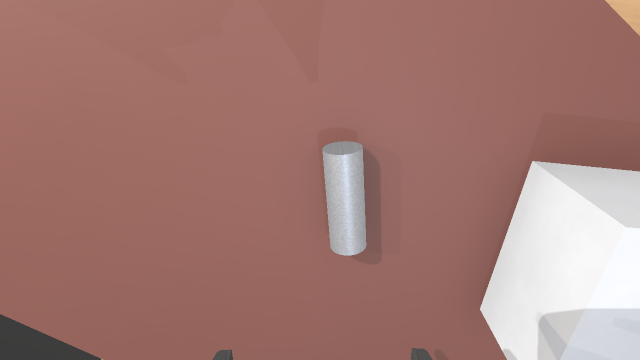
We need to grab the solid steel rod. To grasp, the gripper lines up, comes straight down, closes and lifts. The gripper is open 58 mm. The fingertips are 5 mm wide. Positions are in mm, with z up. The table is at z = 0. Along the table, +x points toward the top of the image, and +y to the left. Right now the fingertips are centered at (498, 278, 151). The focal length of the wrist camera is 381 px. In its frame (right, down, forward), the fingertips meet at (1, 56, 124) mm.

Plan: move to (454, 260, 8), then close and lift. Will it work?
Yes.

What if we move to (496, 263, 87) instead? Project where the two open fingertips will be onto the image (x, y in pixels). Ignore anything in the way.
(291, 249) and (412, 248)
